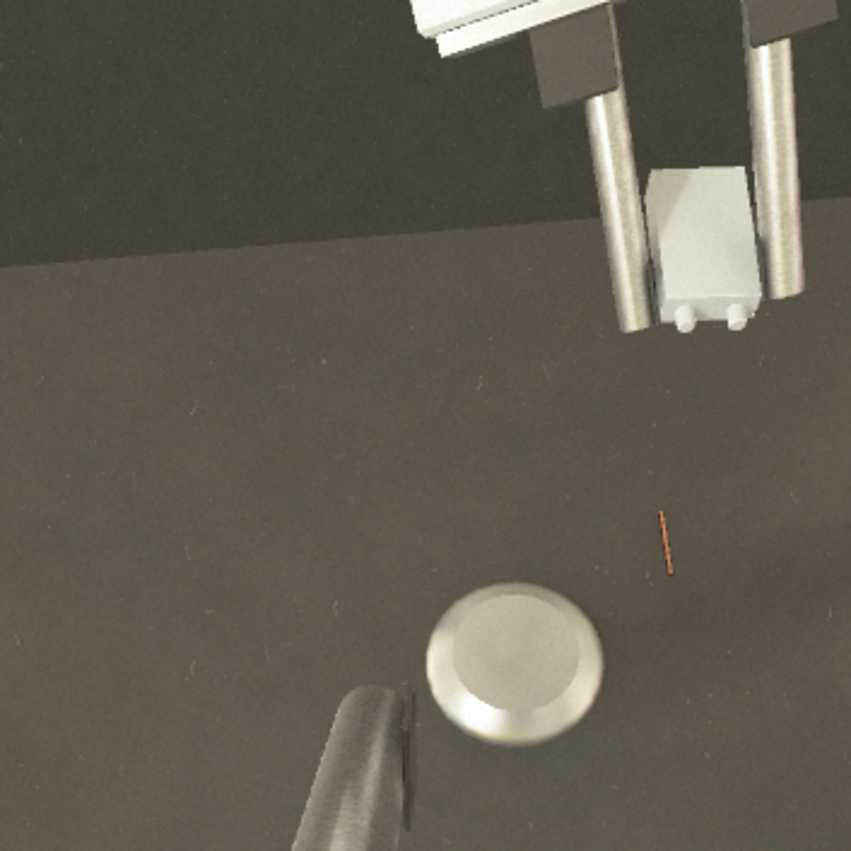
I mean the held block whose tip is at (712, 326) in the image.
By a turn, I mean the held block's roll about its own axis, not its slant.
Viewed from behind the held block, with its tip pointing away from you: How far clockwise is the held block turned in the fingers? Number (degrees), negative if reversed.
-18
